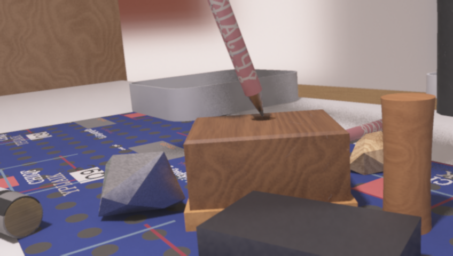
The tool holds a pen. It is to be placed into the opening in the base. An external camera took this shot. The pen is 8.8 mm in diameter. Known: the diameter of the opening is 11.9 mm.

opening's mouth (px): [263, 118]
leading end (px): [262, 116]
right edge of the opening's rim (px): [275, 117]
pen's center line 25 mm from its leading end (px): [245, 70]
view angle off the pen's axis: 65.7°
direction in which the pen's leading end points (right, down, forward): [0.36, 0.84, 0.41]
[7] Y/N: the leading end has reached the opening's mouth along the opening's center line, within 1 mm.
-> yes
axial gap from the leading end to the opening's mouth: 0.3 mm
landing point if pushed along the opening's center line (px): [262, 116]
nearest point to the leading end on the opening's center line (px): [263, 117]
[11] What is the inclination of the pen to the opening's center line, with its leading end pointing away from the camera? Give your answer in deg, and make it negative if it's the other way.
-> 14.5
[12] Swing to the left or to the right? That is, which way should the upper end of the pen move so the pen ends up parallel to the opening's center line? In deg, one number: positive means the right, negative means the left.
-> 16.2
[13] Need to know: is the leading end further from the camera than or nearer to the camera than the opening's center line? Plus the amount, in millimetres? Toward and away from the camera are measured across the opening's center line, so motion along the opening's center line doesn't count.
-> Can't tell exactly from this view: somewhere between 1.0 mm further and 12.0 mm further. A closer look or another angle would help.
